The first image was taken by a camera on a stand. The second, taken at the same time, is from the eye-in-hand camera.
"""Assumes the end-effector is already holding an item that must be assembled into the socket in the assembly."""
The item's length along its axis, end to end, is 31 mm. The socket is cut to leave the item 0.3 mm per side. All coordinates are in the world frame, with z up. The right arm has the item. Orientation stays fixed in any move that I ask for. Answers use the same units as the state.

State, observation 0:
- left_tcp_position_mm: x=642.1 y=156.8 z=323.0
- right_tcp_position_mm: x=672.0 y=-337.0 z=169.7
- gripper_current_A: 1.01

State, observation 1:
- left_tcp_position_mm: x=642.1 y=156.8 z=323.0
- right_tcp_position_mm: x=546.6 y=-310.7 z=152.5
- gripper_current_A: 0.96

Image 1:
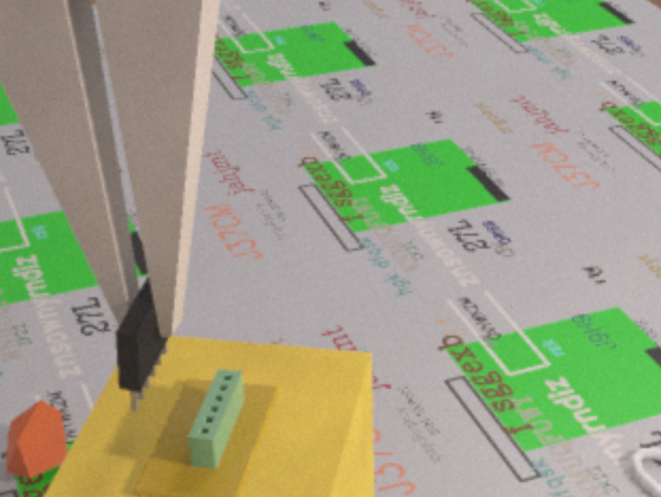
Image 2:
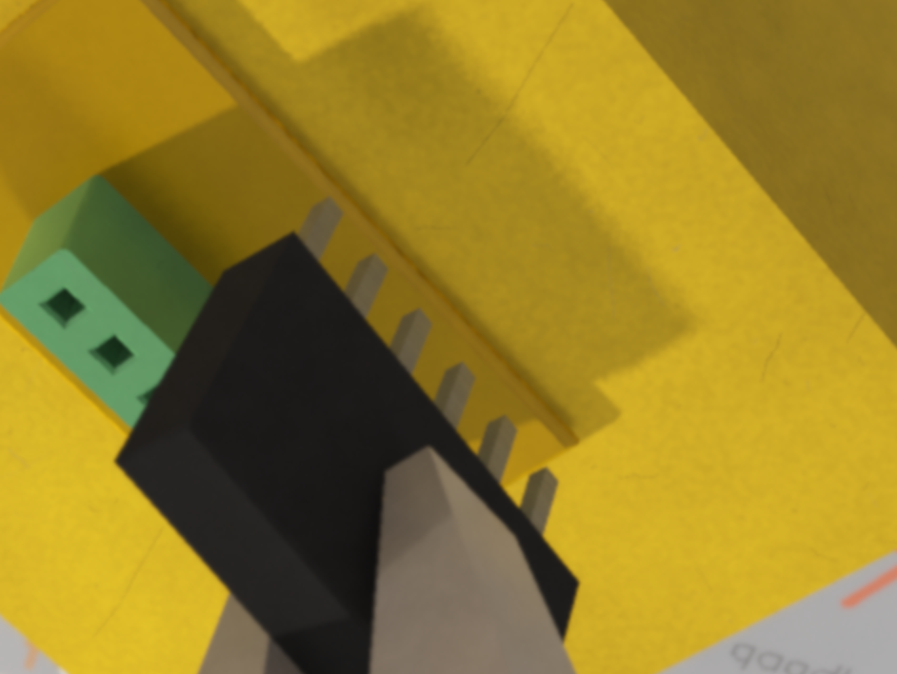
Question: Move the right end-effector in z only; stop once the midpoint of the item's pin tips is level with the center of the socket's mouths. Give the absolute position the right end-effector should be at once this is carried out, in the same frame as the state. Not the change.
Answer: x=546.6 y=-310.7 z=150.1
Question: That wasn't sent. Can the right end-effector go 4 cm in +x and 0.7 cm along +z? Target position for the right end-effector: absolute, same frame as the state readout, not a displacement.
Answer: x=586.6 y=-310.7 z=159.5
